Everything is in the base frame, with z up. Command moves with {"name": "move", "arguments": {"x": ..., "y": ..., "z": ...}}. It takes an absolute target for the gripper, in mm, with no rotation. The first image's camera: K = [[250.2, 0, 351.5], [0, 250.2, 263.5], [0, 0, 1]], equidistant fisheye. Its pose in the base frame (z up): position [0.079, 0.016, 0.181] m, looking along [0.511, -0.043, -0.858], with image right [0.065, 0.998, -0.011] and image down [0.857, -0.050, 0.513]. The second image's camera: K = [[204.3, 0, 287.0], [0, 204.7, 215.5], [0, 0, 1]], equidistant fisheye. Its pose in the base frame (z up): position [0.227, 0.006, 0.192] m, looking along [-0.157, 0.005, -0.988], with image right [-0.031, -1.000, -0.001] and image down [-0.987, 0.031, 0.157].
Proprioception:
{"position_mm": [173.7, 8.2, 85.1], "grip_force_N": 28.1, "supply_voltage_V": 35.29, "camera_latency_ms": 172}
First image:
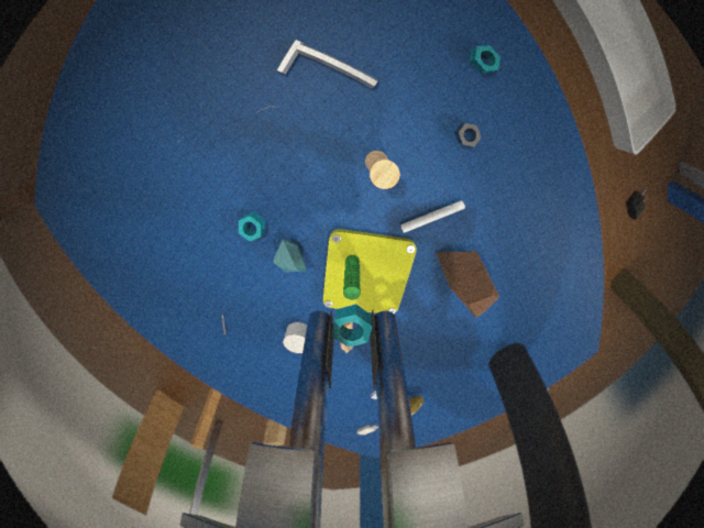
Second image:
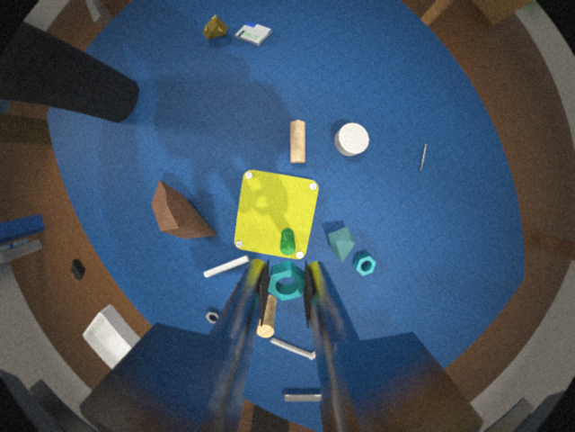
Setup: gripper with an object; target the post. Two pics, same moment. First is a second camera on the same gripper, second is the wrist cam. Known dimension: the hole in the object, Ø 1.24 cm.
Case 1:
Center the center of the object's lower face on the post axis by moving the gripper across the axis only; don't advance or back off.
{"name": "move", "arguments": {"x": 180.5, "y": 7.0, "z": 85.1}}
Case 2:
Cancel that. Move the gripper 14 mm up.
{"name": "move", "arguments": {"x": 173.7, "y": 8.2, "z": 99.1}}
